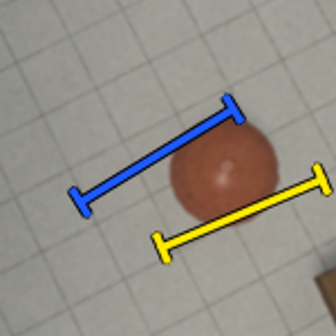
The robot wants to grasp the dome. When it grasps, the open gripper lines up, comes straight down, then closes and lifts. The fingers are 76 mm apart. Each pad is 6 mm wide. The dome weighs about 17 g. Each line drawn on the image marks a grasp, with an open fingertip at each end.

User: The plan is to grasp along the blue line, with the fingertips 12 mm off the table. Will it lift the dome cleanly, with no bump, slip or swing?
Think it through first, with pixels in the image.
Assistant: Open fingertips: (80, 202) and (233, 109)
Way in: clear.
The fingers overlap it by 5 mm from their tips.
They only catch its edge, so the first finger pushes it aside.
Answer: No.
